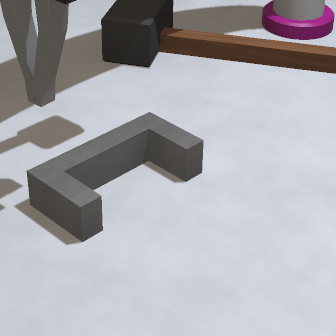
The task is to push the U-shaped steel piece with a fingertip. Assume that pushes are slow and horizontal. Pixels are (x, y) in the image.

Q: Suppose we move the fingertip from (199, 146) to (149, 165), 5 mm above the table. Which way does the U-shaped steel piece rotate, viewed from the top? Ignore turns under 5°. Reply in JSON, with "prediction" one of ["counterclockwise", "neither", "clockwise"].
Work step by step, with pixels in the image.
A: In the image, it goes mostly left.
The center of mass is at (111, 167). Projected to the push's height, it's at (111, 179).
The push's line passes through the center of mass.
Pushing left, through the center of mass, slides it with almost no turn.
Answer: {"prediction": "neither"}
